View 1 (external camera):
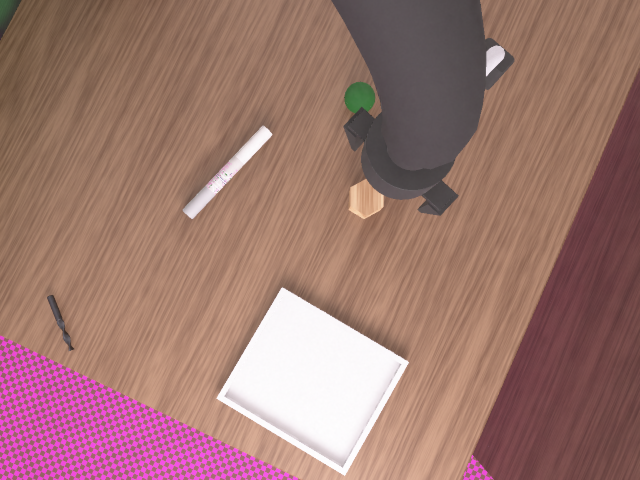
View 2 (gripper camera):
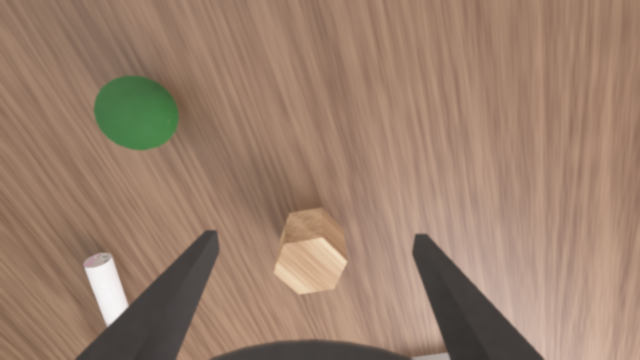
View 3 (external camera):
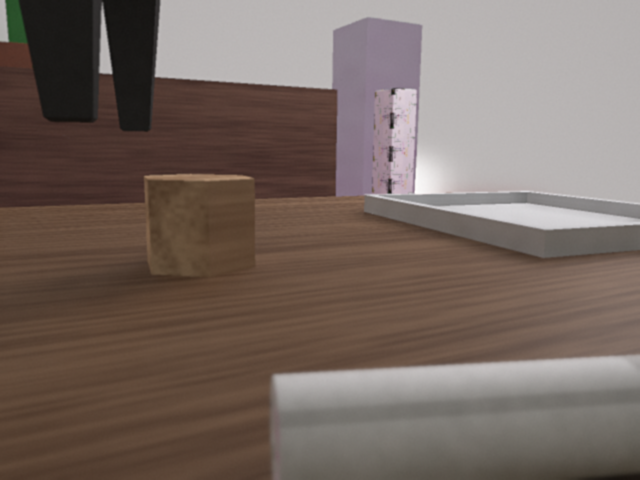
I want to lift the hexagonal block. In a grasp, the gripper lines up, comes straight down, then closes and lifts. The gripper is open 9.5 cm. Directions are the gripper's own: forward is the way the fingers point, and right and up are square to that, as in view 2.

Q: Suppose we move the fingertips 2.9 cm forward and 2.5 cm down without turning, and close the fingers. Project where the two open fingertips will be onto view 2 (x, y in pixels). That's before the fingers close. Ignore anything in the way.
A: [237, 245] and [394, 248]

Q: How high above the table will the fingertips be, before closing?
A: 2.3 cm

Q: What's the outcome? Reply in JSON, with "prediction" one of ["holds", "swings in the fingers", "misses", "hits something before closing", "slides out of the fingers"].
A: {"prediction": "holds"}

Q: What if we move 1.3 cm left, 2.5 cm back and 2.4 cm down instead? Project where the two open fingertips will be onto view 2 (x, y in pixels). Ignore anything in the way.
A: [178, 317] and [392, 320]
